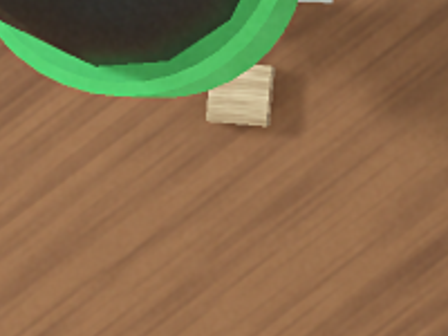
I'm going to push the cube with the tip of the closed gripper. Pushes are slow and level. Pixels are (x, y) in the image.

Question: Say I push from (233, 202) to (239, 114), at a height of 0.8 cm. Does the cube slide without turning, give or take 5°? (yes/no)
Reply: yes
